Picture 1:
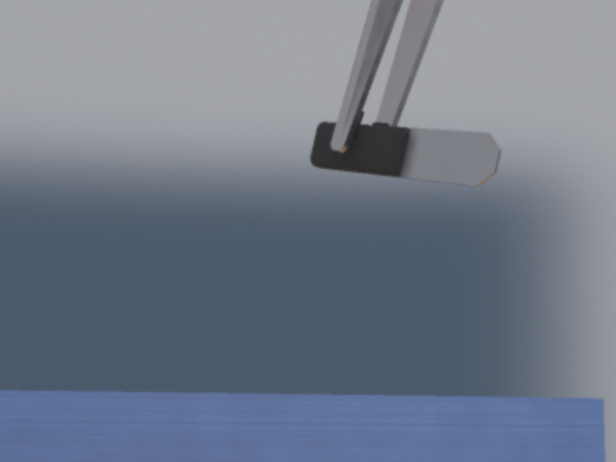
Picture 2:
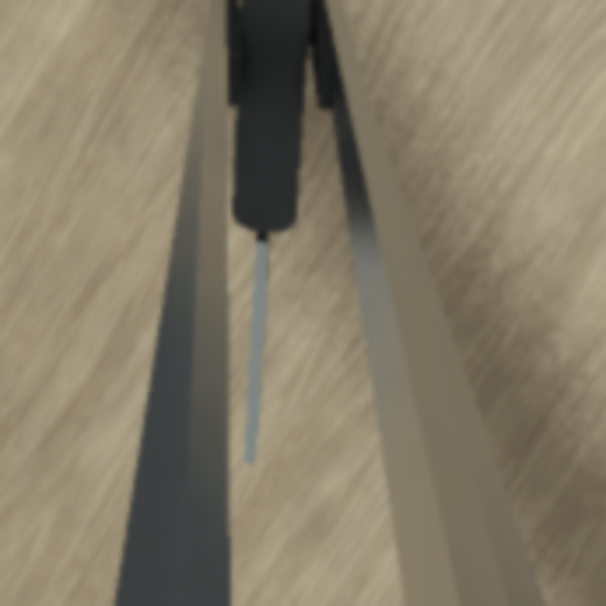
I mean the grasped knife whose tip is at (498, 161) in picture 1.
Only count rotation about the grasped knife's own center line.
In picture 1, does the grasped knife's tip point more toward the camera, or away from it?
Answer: Toward
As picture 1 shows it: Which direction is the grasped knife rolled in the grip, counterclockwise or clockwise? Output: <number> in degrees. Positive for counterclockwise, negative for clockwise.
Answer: 7
